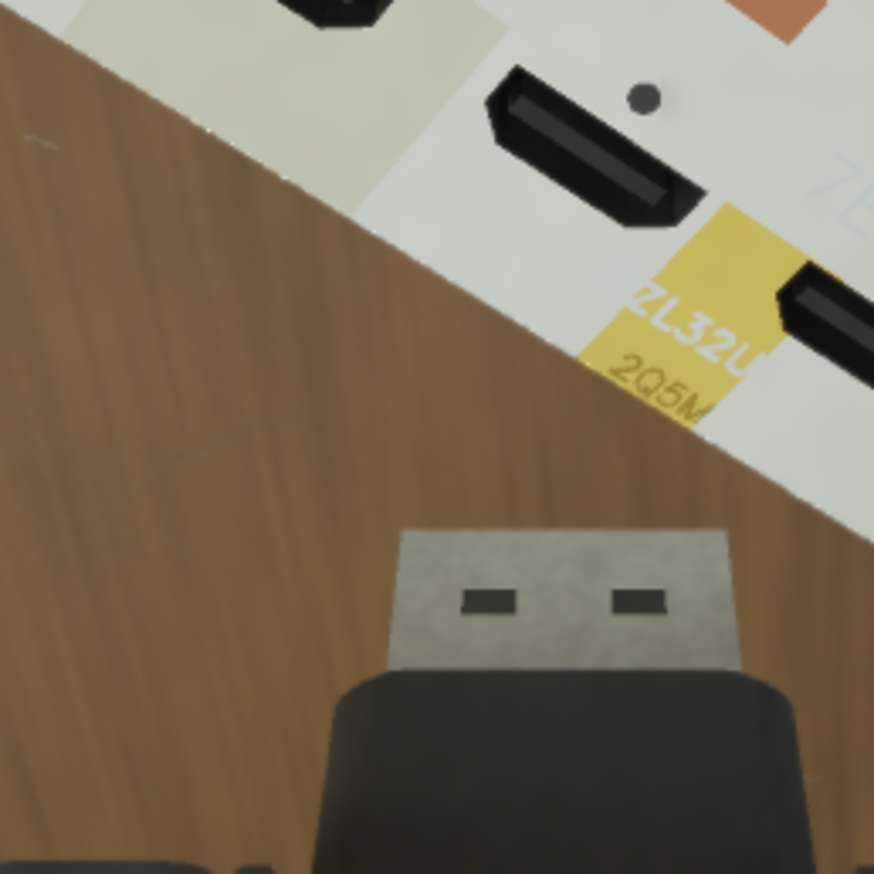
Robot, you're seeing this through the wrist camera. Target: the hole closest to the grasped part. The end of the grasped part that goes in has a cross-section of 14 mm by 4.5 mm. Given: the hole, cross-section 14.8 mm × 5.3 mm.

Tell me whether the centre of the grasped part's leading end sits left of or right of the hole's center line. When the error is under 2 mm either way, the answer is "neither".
neither

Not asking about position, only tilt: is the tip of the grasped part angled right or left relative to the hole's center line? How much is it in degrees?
Left, 1 deg

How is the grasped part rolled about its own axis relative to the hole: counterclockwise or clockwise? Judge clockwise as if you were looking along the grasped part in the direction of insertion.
Counterclockwise

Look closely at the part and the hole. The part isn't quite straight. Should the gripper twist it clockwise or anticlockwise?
clockwise

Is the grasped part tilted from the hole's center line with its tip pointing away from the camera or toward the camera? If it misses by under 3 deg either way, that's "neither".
neither
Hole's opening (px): (588, 158)
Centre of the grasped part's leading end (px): (563, 564)
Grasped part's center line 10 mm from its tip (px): (563, 756)
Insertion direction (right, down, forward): [0.01, -0.47, 0.88]
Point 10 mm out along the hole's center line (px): (588, 253)
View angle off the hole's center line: 32 deg
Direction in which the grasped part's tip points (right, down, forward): [0.00, -0.49, 0.87]
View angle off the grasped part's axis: 46 deg
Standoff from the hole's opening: 33.1 mm
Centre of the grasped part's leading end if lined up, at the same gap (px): (587, 557)
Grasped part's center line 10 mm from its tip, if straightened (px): (560, 752)
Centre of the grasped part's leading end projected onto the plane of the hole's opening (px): (570, 164)
